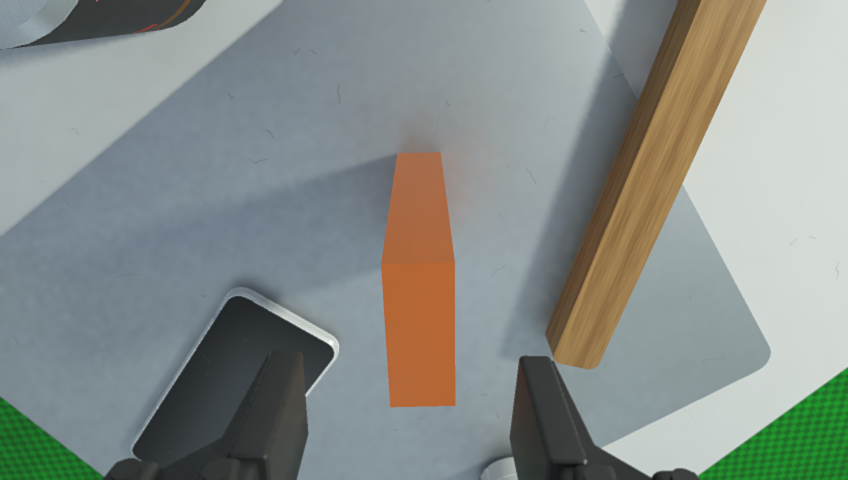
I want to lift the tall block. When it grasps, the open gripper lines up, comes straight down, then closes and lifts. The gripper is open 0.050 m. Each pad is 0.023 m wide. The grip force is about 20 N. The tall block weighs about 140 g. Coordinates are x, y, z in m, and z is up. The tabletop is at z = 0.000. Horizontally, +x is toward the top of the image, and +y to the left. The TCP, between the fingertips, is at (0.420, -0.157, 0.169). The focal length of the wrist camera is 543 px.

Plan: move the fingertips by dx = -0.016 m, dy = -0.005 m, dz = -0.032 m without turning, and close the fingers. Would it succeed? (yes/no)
no
